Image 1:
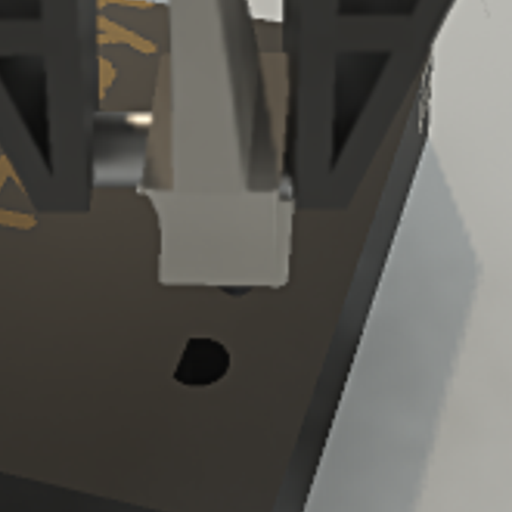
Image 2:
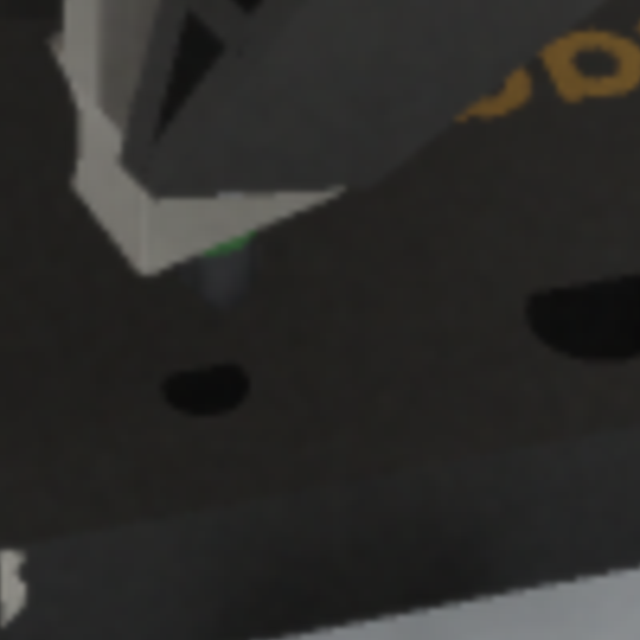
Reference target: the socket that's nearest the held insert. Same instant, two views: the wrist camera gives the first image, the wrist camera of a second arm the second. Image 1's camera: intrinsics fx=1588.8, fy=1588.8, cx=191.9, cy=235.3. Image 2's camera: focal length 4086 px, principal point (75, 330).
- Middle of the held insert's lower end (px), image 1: (237, 285)
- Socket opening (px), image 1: (198, 361)
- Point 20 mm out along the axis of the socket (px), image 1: (184, 217)
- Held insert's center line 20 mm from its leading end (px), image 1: (220, 136)
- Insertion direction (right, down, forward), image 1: [0.07, 0.69, 0.72]
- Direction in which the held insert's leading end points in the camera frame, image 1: [0.09, 0.62, 0.78]
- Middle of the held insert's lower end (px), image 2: (224, 297)
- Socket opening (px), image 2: (205, 386)
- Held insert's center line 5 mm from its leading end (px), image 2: (216, 241)
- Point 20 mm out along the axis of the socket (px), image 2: (199, 163)
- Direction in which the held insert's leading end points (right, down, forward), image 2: [0.13, 0.72, 0.69]
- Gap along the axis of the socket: 11.8 mm
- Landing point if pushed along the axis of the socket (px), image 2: (227, 426)
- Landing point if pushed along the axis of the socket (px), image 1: (242, 367)

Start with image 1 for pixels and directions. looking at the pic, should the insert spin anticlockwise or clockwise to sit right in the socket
clockwise

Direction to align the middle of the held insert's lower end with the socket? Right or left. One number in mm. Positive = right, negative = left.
-4.2

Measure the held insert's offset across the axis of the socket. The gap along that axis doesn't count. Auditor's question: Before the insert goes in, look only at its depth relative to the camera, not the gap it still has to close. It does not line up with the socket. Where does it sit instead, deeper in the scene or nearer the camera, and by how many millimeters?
Nearer the camera, 1.1 mm

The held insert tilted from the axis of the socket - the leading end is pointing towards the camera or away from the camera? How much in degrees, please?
5 deg away

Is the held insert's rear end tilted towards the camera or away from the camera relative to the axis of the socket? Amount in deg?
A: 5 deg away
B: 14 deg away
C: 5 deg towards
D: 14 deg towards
C
